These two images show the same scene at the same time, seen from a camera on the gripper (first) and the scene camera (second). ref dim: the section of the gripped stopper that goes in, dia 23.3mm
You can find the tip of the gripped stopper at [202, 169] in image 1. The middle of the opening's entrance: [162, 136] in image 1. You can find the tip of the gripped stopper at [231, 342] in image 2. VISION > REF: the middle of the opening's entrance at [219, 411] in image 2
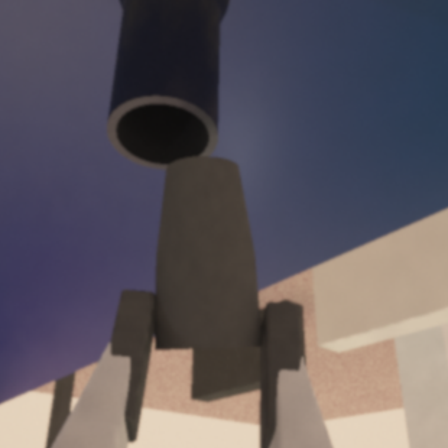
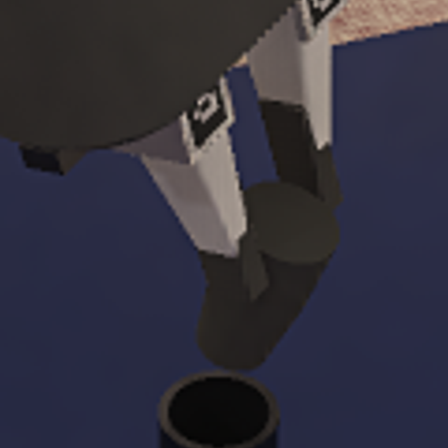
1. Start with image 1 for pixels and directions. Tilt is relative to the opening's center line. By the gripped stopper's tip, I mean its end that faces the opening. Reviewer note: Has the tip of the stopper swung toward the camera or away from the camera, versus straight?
The tip has swung 17° toward the camera.
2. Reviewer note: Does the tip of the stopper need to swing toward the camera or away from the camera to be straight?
The tip needs to swing 17° away from the camera.
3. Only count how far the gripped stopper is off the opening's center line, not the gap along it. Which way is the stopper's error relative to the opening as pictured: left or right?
Right
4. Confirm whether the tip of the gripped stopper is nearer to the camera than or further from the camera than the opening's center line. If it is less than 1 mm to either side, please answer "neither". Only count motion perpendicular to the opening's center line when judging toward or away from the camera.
nearer
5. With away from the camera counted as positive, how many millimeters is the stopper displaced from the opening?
-4 mm
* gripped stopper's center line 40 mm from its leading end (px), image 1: [208, 337]
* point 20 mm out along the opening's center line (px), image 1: [157, 202]
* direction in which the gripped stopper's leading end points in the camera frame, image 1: [-0.04, -0.99, 0.15]
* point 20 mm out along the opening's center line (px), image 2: [220, 348]
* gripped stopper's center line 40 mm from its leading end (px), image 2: [284, 229]
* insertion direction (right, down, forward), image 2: [-0.08, 0.73, 0.68]
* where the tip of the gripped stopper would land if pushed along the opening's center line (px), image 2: [231, 380]
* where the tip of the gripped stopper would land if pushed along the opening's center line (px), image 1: [204, 129]
